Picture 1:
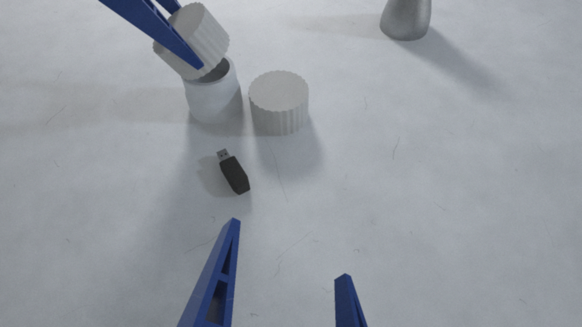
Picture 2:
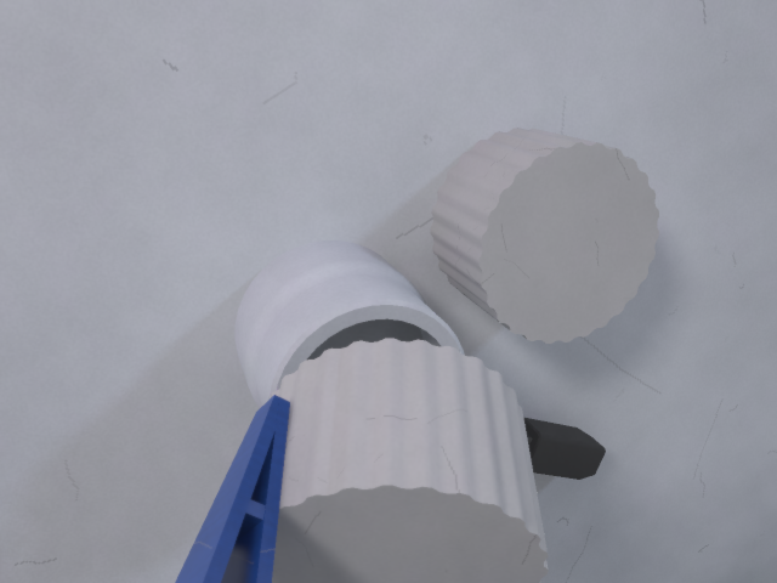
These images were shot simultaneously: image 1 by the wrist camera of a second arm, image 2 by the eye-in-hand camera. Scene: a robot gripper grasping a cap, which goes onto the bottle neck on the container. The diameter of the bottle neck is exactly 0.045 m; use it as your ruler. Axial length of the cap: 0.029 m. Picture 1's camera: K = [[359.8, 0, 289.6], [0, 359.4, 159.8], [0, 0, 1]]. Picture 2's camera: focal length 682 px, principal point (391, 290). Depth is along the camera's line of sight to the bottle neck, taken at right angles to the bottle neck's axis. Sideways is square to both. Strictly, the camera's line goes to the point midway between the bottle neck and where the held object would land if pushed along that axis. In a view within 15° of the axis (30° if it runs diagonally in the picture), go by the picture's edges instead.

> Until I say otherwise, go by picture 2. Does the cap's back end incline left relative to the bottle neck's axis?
Yes
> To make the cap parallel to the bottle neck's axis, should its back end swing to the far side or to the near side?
Near side
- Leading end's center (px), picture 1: (204, 54)
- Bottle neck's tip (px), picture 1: (207, 68)
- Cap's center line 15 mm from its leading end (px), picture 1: (191, 41)
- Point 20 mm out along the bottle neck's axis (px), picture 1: (202, 47)
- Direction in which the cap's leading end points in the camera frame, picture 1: [0.48, 0.46, 0.75]
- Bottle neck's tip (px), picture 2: (374, 399)
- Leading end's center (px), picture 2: (394, 429)
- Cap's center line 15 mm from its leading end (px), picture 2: (393, 496)
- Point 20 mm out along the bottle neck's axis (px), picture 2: (407, 449)
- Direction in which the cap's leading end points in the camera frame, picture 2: [0.01, -0.65, 0.76]
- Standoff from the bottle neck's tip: 13.0 mm
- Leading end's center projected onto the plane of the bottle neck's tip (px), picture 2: (373, 399)
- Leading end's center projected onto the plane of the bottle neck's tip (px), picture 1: (207, 67)
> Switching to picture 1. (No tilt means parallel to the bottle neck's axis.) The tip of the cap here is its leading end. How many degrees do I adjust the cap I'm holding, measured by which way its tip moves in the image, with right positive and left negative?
-28°
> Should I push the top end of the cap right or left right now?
Right
